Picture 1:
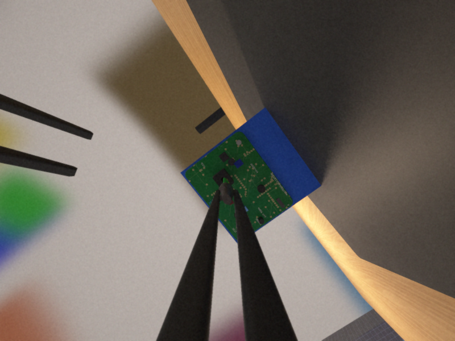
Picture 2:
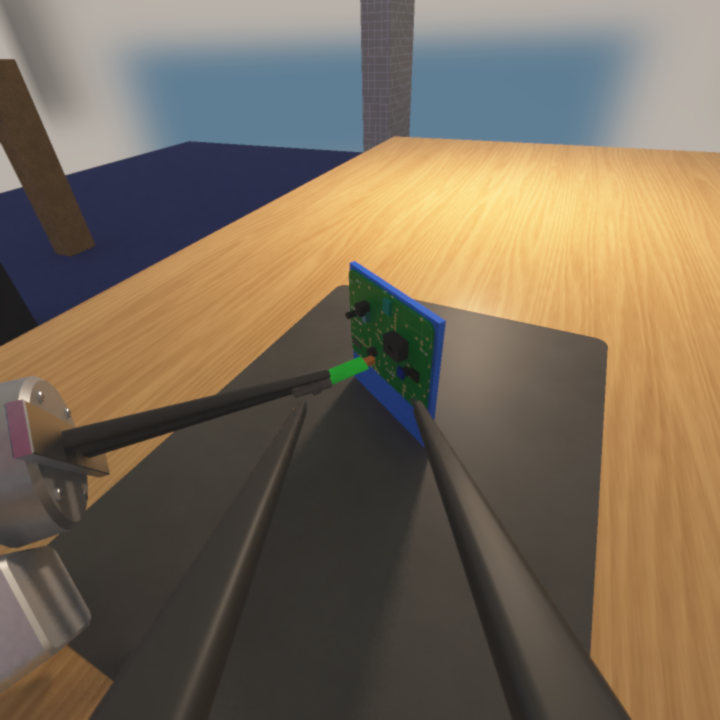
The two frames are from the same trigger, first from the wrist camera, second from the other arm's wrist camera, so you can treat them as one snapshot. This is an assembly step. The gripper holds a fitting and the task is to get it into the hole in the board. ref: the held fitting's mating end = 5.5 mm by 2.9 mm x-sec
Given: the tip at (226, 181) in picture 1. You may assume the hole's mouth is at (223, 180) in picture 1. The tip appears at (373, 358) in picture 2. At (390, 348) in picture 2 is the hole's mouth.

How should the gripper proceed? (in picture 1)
Turn the fitting 10° counterclockwise, as seen from its tail end. Shift the fitting 3 mm left and 1 mm down in the image. Then push it straight in.
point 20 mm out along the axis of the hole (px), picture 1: (222, 185)
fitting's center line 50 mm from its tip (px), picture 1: (226, 198)
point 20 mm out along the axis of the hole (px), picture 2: (362, 359)
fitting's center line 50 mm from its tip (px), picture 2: (297, 391)
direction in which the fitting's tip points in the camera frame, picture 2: [0.85, -0.36, 0.40]
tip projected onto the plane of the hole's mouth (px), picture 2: (389, 352)
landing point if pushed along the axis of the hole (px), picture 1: (227, 178)
